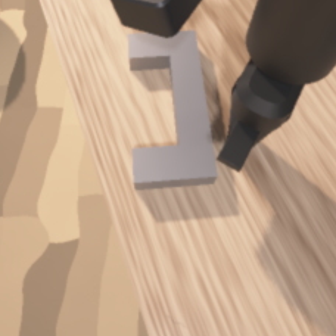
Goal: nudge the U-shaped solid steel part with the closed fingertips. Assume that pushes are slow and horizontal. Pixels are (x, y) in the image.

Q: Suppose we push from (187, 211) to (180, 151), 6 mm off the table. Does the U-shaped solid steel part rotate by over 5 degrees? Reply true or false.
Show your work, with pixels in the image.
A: In the image, it goes mostly up.
The center of mass is at (176, 103).
The push's line passes through the center of mass.
Pushing up, through the center of mass, slides it with almost no turn.
Answer: false
